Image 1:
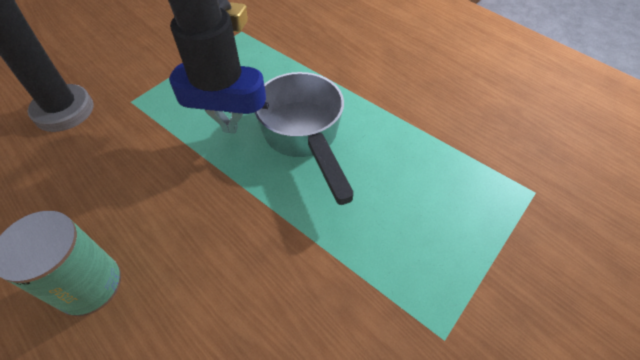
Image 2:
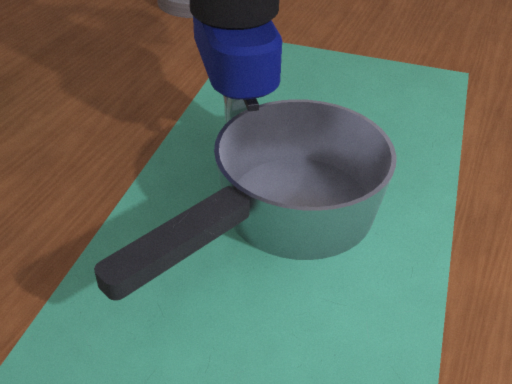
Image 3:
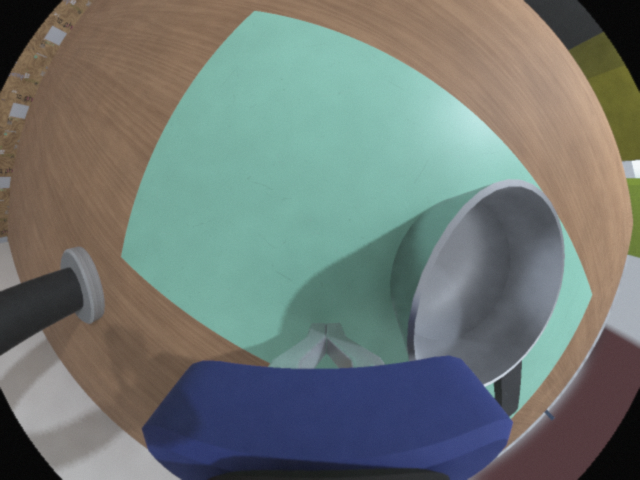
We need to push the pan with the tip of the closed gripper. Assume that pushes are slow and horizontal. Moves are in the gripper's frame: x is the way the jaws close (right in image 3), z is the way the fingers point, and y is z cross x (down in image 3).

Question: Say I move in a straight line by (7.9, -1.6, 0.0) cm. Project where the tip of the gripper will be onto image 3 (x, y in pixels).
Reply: (441, 301)

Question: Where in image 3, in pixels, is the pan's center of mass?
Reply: (478, 292)

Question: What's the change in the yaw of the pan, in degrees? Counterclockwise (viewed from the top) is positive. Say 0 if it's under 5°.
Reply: 0

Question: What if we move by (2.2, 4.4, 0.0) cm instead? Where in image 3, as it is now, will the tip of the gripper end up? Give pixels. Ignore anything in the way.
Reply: (356, 378)

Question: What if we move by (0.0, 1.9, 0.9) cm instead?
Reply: (326, 346)
